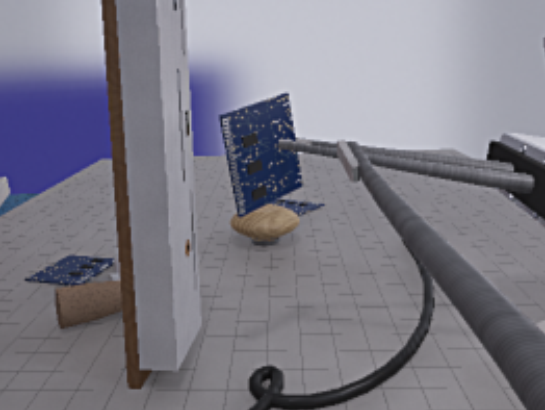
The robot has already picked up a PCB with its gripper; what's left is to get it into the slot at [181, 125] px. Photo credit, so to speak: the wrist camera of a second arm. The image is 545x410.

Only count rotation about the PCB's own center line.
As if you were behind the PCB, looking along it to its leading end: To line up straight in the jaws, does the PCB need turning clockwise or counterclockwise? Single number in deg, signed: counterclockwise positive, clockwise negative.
-10
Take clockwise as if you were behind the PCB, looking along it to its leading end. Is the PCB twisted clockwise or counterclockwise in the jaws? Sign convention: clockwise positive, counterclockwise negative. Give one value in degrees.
-10
